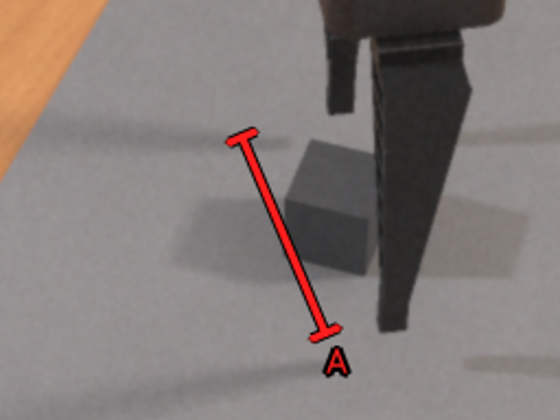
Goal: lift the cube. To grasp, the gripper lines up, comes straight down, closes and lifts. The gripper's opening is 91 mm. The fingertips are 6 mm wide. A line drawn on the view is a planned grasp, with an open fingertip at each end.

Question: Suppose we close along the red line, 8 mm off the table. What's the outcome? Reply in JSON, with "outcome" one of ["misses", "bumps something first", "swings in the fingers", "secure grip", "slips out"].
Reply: {"outcome": "slips out"}
